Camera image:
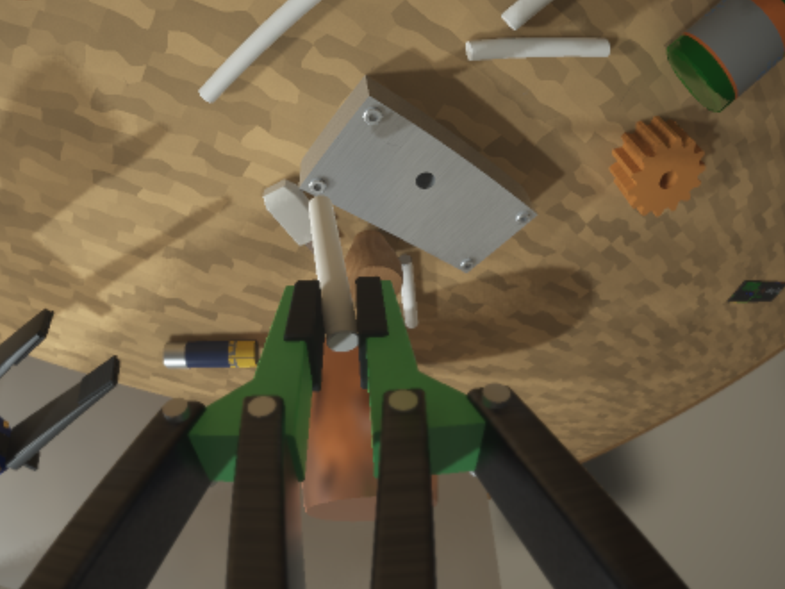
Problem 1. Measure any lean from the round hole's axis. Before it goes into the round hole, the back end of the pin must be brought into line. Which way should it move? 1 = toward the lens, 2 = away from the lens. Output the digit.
2
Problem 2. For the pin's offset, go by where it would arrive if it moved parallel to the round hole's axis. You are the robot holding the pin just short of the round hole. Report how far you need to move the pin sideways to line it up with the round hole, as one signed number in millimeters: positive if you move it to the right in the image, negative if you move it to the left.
+39.1 mm
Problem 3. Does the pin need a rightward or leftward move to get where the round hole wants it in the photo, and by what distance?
Rightward, 39.1 mm
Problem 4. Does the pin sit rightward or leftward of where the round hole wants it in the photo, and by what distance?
Leftward, 39.1 mm
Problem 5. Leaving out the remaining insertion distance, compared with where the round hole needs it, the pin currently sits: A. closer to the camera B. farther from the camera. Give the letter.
A
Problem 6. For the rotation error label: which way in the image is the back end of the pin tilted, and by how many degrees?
Right, 7°
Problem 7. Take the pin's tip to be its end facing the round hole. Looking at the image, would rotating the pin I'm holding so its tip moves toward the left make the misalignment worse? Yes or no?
Yes
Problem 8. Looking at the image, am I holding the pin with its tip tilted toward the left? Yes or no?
Yes
